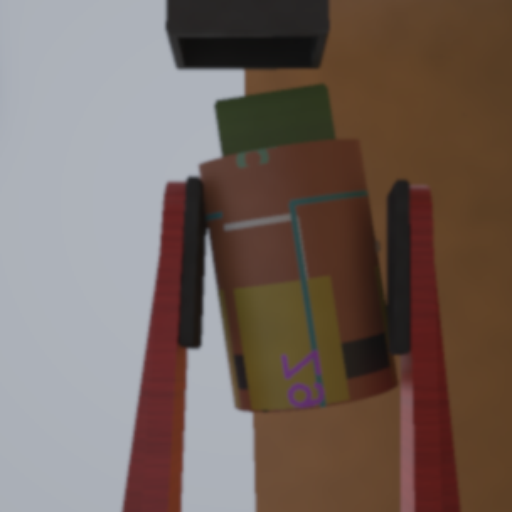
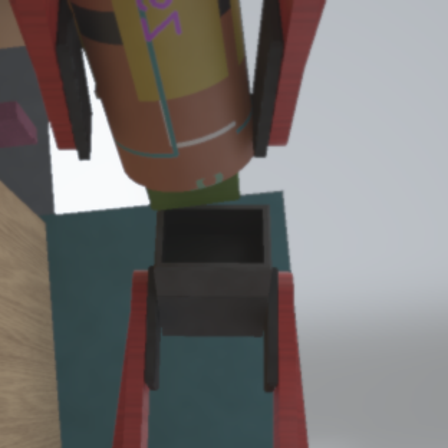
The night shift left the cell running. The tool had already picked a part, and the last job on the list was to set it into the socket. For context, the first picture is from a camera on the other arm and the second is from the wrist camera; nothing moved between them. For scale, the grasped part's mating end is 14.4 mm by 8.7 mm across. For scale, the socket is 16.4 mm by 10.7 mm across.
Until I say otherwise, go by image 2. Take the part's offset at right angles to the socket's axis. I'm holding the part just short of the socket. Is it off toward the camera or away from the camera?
It's off away from the camera.
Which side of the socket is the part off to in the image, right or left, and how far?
Left, 3 mm
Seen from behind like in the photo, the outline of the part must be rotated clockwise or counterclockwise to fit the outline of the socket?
clockwise
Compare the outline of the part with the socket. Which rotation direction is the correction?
Clockwise
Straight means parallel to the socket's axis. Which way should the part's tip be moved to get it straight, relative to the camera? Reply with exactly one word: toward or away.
away
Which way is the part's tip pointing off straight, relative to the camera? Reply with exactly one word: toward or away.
toward
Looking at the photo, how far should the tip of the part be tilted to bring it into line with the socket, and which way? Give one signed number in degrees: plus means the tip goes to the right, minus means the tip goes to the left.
-8.4°
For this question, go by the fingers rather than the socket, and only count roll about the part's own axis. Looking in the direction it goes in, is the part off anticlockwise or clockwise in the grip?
clockwise
